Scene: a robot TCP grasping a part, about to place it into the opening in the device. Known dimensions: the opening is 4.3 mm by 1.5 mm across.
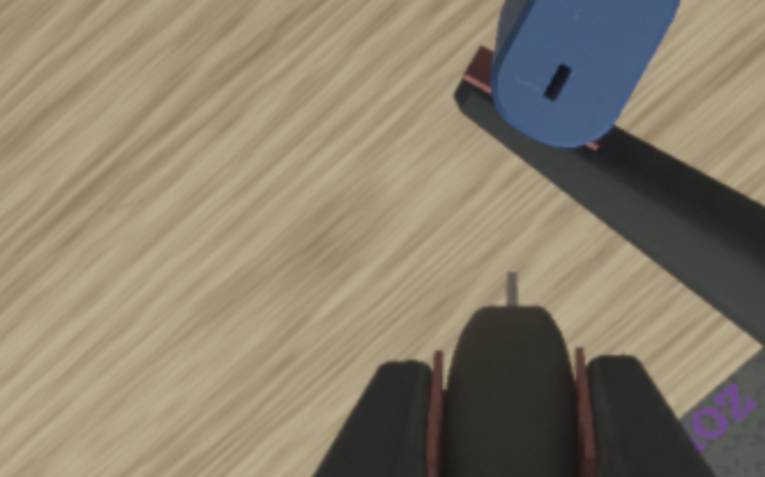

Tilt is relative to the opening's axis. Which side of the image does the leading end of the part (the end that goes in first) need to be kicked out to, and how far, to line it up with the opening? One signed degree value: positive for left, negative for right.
-2°
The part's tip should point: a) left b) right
b
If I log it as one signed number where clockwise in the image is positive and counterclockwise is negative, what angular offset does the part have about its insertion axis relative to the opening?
-28°
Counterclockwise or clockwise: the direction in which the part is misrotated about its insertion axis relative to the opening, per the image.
counterclockwise
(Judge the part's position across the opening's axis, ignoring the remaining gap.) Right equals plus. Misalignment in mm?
-3 mm
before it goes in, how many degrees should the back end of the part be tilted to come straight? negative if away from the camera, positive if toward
-3°
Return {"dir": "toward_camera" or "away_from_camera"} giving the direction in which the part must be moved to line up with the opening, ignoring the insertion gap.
{"dir": "away_from_camera"}
